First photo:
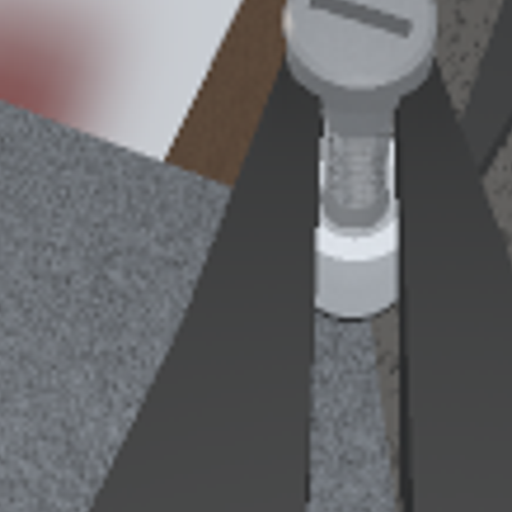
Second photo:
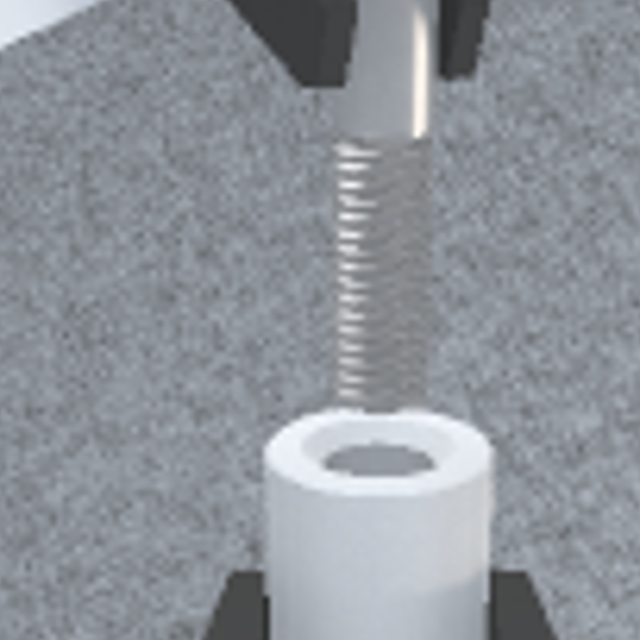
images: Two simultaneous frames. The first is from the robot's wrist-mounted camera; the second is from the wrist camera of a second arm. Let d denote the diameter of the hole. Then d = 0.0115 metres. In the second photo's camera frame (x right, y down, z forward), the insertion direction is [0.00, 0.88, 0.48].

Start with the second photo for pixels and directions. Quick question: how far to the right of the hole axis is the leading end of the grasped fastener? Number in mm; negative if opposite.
0.0
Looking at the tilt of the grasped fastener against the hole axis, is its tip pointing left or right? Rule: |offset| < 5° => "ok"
ok
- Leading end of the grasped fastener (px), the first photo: (355, 180)
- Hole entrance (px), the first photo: (355, 192)
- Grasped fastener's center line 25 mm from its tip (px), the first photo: (357, 114)
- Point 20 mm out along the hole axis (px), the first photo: (357, 144)
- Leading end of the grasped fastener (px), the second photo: (379, 397)
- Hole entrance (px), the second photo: (379, 446)
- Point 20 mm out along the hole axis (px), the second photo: (380, 253)
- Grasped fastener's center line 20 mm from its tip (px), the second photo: (382, 199)
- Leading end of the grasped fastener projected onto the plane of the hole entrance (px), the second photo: (379, 446)
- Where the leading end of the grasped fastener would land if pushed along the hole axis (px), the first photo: (355, 192)
